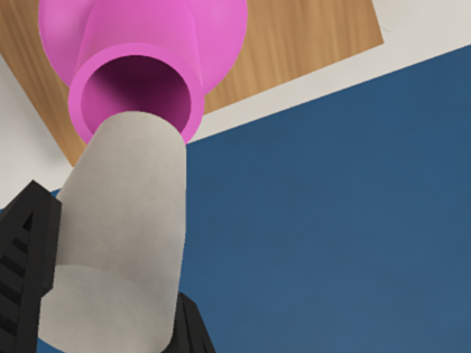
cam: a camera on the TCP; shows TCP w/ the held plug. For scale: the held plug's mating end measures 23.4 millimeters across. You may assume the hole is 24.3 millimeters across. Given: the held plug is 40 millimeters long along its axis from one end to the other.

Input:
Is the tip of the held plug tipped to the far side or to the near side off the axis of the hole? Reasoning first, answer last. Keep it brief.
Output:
If it were straight, the held plug would be seen about 32° from end-on
It's seen about 42° from end-on
Its rear end leans 42 - 32 = 10° to the far side, so its tip points to the near side
Answer: near side

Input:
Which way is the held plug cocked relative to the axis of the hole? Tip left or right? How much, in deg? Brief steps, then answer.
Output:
Tip at [139, 149]
30 mm back along its center line: [105, 266]
If it were straight, that would be at [134, 249]
The difference has a component of 27.9 px left
At about 6.25 px/mm, that's 27.9 / 6.25 = 4.5 mm
Its rear end leans asin(4.5 / 30) = 9° that way, so its tip points right
Answer: 9° right

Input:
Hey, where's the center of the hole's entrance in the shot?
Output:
[135, 106]

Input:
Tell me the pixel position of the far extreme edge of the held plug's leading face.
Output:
[138, 182]

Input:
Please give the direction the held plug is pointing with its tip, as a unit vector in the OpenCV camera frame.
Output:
[0.24, -0.68, 0.70]

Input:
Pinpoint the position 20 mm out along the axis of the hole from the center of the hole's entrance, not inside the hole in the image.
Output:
[132, 155]

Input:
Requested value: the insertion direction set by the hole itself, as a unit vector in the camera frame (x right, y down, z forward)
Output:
[0.09, -0.57, 0.82]

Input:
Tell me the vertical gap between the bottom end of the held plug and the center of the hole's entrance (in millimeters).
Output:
18.1

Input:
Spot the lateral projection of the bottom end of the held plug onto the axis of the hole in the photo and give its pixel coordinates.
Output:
[132, 149]

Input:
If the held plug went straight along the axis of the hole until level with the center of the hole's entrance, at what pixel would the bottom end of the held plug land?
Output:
[141, 105]
